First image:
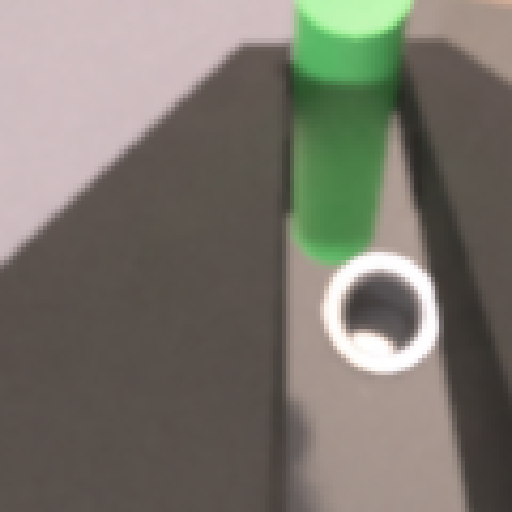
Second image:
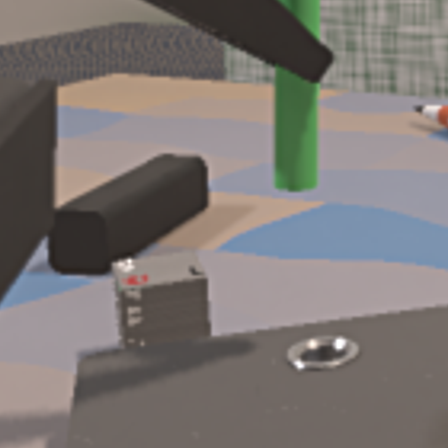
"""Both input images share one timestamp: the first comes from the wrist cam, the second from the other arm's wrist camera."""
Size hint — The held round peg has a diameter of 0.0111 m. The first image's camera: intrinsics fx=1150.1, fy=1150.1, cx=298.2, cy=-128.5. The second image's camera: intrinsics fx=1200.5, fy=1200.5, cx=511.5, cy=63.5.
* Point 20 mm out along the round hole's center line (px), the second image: (318, 276)
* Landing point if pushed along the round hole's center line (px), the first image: (331, 322)
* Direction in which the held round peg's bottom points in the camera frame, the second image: [-0.04, 0.98, 0.17]

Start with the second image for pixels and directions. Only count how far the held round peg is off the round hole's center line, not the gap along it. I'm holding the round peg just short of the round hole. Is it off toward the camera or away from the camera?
It's off away from the camera.

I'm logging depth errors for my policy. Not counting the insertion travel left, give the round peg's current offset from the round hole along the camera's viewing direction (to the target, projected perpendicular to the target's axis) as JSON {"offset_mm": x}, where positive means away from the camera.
{"offset_mm": 7.1}
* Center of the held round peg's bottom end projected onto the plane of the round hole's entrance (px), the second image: (305, 341)
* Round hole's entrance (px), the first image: (381, 311)
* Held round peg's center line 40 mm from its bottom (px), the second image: (297, 29)
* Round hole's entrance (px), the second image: (322, 350)
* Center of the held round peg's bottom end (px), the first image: (333, 223)
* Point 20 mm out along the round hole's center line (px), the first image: (387, 268)
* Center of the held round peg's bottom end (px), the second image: (295, 185)
